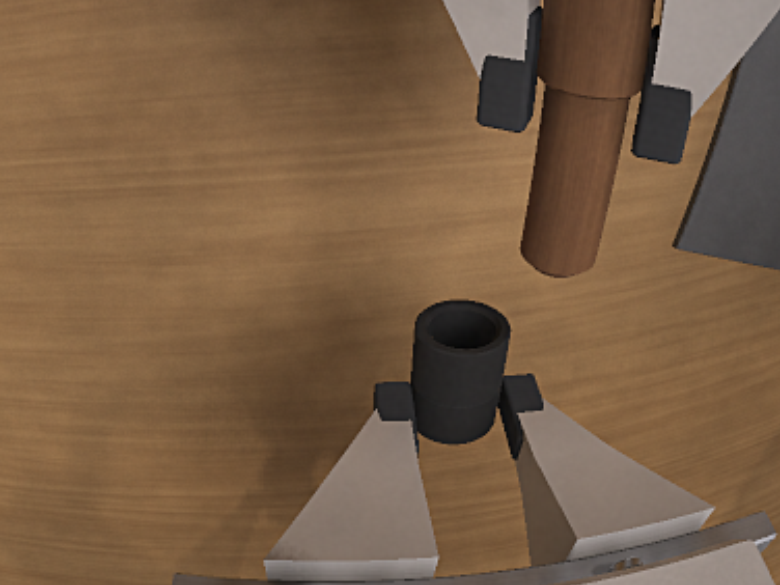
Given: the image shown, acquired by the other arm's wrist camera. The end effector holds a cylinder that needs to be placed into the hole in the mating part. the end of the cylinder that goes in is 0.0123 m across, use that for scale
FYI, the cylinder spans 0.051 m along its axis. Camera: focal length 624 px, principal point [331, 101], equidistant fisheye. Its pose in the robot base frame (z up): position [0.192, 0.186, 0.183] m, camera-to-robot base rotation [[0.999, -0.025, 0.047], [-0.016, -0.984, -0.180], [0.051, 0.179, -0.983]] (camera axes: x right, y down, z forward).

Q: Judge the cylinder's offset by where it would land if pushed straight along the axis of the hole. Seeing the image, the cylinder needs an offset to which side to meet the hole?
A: The left
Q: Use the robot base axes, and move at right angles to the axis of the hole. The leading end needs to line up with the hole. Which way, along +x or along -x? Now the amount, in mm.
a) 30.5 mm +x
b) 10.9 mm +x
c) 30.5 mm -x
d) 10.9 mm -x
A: d
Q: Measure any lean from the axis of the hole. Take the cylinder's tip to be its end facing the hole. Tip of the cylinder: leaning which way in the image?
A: Left
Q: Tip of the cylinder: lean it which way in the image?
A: Right
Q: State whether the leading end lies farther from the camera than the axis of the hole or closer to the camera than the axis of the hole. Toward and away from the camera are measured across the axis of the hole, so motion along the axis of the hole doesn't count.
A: Closer
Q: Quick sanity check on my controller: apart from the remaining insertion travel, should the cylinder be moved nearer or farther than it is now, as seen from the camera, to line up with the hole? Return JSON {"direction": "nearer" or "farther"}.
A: {"direction": "farther"}
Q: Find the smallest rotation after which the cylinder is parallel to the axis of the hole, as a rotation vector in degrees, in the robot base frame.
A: [-5, 0, 0]
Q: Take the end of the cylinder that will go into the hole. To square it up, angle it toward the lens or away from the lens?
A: Toward the lens
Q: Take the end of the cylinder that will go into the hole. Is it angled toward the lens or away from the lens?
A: Away from the lens
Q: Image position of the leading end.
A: [555, 261]
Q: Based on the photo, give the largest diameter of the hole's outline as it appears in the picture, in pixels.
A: 68 px
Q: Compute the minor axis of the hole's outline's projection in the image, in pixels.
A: 40 px
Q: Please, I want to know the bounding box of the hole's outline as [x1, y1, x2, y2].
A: [429, 306, 497, 346]
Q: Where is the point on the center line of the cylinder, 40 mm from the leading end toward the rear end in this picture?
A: [598, 11]
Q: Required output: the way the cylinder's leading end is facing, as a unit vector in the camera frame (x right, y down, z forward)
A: [0.00, 0.93, 0.37]
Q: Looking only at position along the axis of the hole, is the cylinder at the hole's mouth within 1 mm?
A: No
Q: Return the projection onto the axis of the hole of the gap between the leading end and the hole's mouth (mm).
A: 19.4 mm
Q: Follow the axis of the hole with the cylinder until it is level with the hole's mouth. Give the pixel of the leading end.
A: [538, 356]
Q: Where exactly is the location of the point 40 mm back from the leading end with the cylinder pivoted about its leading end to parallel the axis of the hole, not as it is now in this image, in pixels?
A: [584, 6]
